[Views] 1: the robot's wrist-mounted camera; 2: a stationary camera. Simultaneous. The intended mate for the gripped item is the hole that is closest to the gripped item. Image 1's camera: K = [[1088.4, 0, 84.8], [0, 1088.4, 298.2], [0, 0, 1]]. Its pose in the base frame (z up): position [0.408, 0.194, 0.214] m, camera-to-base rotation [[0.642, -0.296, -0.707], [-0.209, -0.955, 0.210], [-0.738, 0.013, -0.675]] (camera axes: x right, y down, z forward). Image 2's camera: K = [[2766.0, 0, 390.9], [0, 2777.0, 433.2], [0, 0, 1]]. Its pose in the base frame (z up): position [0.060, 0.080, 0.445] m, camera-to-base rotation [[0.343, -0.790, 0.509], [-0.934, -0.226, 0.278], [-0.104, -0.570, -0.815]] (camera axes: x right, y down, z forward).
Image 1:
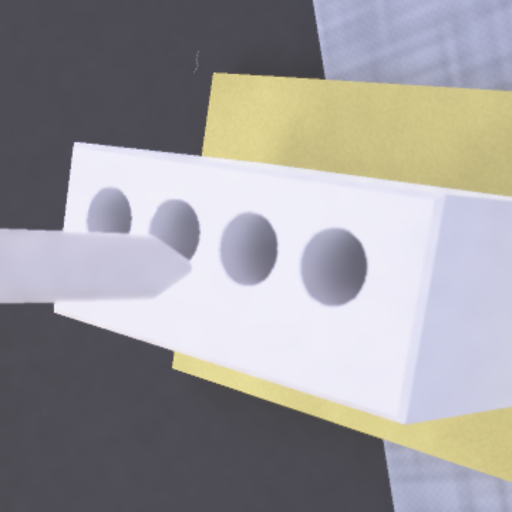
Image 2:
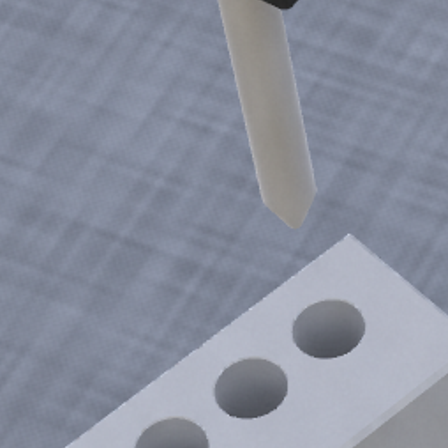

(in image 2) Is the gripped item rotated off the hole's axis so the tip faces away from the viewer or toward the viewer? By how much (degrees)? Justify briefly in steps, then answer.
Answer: If it were straight, the gripped item would be seen about 40° from end-on
It's seen about 40° from end-on
Its rear end leans 40 - 40 = 0°
Answer: 0°
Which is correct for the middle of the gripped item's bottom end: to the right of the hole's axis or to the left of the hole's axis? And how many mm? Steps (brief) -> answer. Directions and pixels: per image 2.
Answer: Tip at [295, 223], hole at [328, 328]
Gap along the axis ≈ 31.4 mm
Pushed straight in, it lands at [319, 339]
Its miss has a component of 10.9 px to the left
Scale that way ≈ 5.82 px/mm
Offset = 10.9 / 5.82 = 1.9 mm
Answer: Left, 1.9 mm
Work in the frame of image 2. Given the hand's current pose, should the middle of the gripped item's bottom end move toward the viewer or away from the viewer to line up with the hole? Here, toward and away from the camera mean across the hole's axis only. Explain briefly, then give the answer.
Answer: Image 2: tip at [295, 223], hole at [328, 328]
Image 1: tip at [186, 267], hole at [332, 267]
Let g be the gap along the axis, d the offset away from image 2's camera, and s the offset to the right in image 2
s ≈ -1.9 mm
In image 2 it looks 17.6 mm out along the axis: 0.61 g + 0.79 d = 17.6
In image 1 it looks 20.2 mm out along the axis: 0.57 g - 0.54 d - 0.62 s = 20.2
Solving: g = 31.5 mm, d = -2.0 mm
Answer: Away
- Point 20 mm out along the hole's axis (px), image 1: [252, 266]
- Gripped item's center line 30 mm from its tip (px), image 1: [21, 266]
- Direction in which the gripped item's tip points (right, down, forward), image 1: [0.74, -0.01, 0.68]
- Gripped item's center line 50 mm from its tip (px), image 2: [250, 8]
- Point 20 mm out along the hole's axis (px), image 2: [313, 255]
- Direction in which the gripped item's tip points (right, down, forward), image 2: [0.10, 0.57, 0.81]
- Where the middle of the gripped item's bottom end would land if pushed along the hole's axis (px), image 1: [317, 268]
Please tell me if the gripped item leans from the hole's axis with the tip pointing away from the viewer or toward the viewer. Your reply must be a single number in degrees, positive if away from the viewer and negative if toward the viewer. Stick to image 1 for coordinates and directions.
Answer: 0
